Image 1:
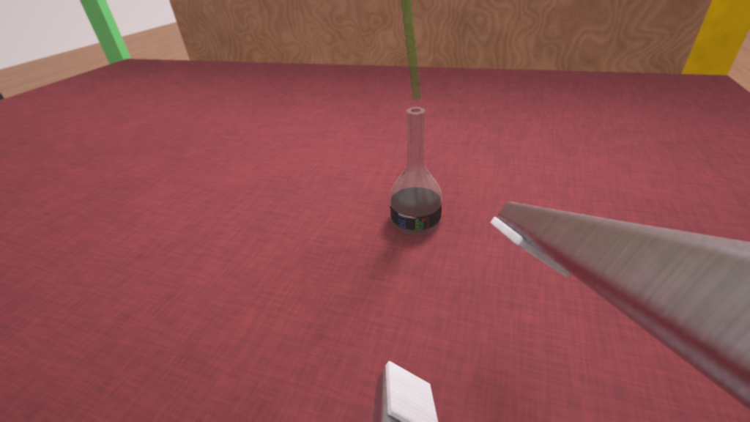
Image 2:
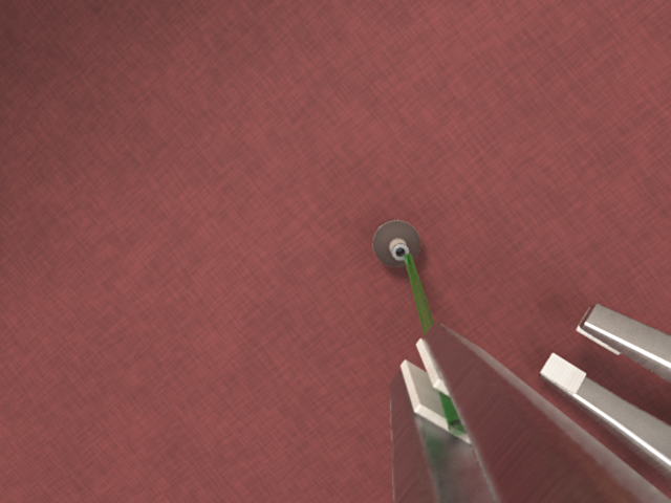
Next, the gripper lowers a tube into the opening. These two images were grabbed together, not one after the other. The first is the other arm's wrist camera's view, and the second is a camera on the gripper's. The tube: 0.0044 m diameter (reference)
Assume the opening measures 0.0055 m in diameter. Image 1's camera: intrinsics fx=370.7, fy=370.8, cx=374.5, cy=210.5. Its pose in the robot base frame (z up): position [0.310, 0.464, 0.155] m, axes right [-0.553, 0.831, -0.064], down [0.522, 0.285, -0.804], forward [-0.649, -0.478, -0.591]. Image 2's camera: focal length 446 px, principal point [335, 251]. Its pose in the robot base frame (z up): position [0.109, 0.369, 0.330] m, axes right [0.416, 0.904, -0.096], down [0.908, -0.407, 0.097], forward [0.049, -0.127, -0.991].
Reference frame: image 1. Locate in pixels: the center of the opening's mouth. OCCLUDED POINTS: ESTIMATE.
[415, 110]

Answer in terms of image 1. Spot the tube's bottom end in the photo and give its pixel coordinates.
[416, 98]

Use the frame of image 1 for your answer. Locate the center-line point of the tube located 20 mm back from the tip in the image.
[412, 60]

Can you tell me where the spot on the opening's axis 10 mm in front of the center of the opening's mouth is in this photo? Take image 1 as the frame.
[415, 92]

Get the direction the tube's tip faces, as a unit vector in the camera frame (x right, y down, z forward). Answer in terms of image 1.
[0.18, 0.74, 0.65]

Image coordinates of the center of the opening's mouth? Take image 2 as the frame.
[400, 252]

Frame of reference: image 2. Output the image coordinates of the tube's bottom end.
[408, 257]

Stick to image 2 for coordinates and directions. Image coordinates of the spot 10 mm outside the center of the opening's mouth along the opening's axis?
[401, 254]

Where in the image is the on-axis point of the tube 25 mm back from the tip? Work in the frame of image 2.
[411, 270]

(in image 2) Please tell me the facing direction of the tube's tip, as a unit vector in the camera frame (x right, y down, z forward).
[0.08, -0.24, 0.97]

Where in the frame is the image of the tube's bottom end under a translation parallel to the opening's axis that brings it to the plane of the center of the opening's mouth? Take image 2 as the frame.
[407, 256]

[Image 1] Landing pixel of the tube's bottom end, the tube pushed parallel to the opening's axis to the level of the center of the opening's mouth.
[416, 113]

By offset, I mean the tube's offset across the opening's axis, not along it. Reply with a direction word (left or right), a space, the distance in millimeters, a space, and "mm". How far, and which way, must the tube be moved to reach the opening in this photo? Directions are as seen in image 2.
left 3.7 mm

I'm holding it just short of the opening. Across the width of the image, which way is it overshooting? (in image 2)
To the right.

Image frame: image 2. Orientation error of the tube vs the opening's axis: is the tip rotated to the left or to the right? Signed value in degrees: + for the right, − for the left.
-1

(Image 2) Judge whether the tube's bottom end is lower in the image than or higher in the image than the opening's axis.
Lower

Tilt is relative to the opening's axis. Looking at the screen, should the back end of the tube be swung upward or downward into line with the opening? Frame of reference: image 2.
upward

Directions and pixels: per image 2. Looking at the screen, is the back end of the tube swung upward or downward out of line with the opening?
downward

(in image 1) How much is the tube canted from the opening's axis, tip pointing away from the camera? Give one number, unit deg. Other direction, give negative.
+5

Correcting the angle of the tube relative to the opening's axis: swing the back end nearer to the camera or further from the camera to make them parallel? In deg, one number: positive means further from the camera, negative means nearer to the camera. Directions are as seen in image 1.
+5
